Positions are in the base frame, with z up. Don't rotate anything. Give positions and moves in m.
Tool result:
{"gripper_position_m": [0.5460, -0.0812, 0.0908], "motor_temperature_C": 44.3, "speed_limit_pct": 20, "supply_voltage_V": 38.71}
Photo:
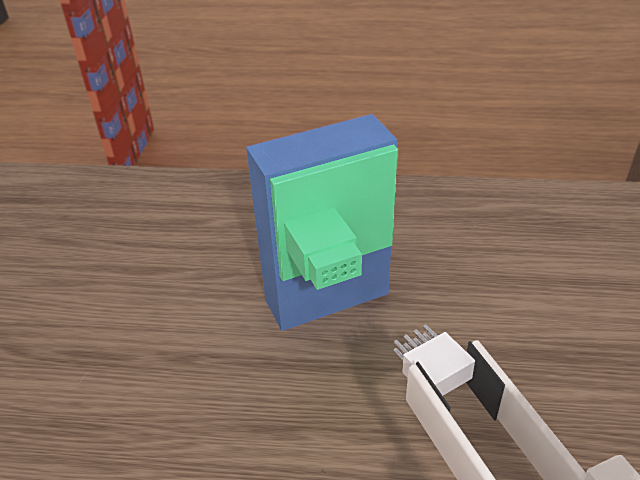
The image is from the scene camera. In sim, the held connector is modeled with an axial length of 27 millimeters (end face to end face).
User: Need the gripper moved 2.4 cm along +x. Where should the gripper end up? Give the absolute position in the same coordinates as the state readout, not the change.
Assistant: [0.5700, -0.0812, 0.0908]
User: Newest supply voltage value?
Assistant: 38.71 V
